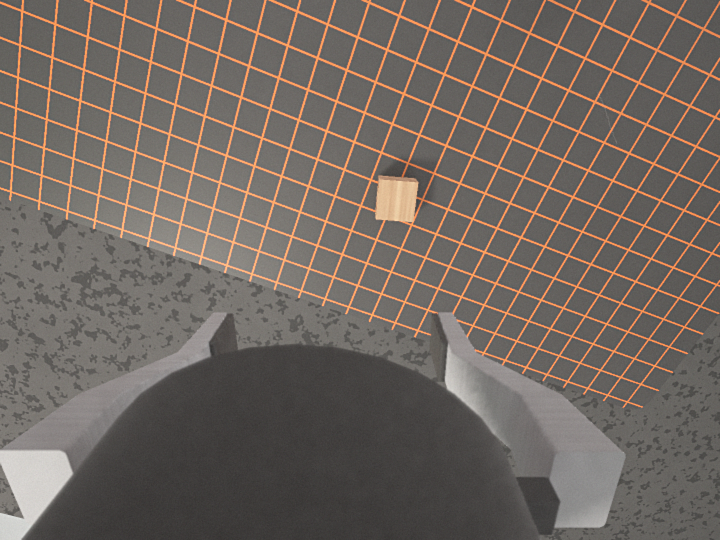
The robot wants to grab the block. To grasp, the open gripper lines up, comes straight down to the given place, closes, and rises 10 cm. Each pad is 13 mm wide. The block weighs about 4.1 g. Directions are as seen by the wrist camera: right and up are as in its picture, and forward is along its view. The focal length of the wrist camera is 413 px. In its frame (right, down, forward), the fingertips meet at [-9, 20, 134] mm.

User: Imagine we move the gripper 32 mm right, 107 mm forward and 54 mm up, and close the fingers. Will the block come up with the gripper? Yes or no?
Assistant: Yes
